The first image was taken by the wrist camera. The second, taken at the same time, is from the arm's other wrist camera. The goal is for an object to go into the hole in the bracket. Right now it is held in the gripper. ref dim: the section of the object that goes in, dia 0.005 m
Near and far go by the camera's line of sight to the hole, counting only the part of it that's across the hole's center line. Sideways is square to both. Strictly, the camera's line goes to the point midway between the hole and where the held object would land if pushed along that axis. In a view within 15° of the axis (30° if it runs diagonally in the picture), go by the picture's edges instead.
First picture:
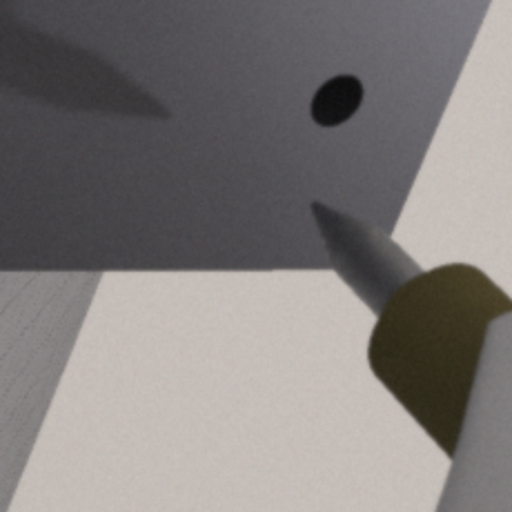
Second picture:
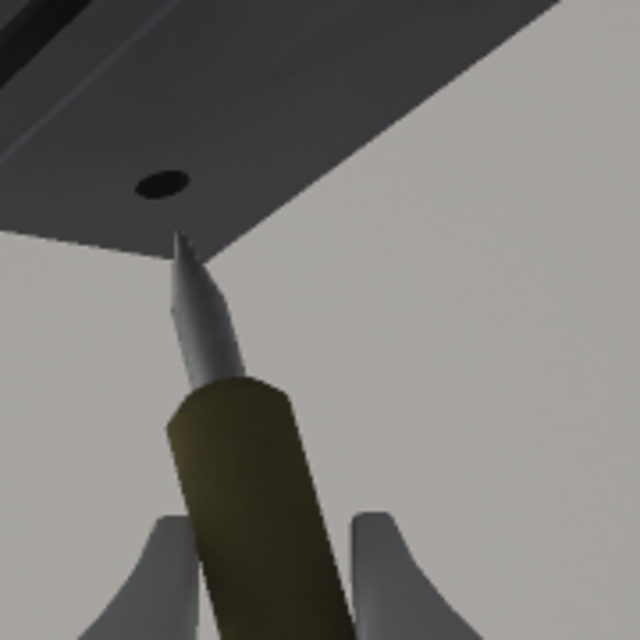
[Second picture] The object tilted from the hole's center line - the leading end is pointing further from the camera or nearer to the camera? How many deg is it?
Further, 0.1°

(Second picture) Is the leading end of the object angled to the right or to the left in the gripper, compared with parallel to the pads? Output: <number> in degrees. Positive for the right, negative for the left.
-13.6

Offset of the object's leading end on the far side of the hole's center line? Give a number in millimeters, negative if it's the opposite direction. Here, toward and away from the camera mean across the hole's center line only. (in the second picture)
-7.8

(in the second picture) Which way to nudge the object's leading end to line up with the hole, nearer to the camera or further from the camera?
Further
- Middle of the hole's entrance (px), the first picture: (337, 100)
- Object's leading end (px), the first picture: (314, 204)
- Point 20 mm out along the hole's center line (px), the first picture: (465, 220)
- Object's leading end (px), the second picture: (178, 233)
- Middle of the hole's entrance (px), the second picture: (162, 184)
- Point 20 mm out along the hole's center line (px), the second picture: (209, 375)
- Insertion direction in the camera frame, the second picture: [-0.23, -0.93, 0.29]
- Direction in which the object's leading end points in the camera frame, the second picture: [-0.25, -0.92, 0.29]
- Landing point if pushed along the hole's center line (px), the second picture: (157, 144)
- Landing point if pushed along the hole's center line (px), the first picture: (260, 149)
